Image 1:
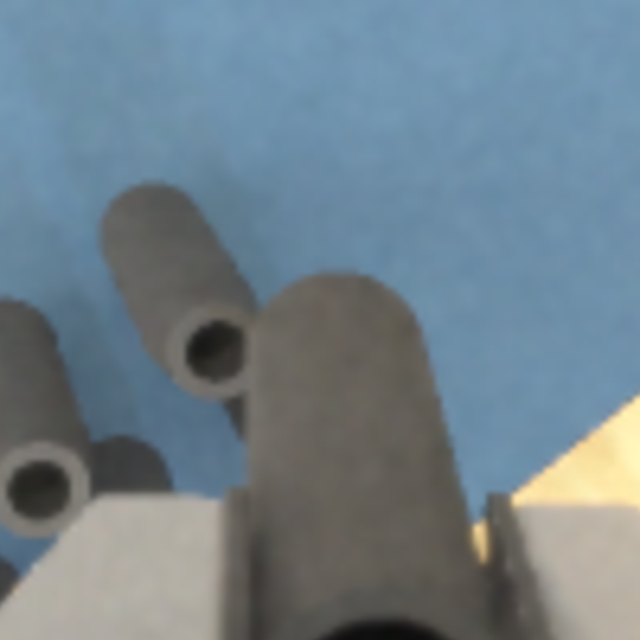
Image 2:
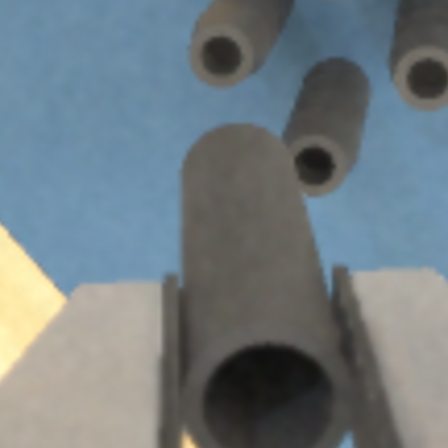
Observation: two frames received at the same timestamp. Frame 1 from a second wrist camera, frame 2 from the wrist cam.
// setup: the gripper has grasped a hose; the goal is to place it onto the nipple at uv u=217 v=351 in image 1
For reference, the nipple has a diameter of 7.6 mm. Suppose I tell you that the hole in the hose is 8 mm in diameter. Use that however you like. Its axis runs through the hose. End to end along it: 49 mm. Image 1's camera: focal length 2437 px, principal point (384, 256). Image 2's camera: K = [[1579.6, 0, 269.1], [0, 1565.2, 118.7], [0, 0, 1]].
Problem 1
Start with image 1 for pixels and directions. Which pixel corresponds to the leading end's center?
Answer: (336, 356)
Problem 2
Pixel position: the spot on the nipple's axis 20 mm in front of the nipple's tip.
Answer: (277, 461)
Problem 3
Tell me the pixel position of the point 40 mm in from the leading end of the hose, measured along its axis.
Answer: (370, 625)
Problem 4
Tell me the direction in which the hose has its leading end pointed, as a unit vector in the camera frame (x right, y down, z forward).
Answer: [-0.06, -0.24, 0.97]
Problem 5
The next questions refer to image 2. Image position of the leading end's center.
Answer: (238, 177)
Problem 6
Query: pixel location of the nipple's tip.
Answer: (314, 166)
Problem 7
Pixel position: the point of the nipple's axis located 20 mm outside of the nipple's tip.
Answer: (293, 236)
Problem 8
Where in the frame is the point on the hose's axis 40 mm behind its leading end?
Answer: (261, 348)
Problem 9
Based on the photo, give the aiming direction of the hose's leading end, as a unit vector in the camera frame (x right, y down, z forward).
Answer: [-0.06, -0.24, 0.97]
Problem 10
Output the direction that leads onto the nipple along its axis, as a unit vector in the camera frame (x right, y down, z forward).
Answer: [0.11, -0.25, 0.96]
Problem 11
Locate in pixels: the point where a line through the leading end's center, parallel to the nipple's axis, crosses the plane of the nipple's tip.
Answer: (242, 169)
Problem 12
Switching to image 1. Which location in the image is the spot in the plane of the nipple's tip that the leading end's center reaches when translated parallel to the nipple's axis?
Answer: (327, 343)
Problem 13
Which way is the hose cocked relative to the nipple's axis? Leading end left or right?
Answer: Right
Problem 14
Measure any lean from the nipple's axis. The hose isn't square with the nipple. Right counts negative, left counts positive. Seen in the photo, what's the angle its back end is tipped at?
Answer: 9°
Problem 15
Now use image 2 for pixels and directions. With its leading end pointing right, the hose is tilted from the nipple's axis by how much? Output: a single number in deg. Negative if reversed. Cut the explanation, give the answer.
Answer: -9
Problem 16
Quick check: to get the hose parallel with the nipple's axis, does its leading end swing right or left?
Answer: Right
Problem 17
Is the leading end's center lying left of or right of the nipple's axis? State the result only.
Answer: Left
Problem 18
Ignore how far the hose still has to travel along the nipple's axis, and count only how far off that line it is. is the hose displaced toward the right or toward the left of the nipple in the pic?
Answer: toward the left
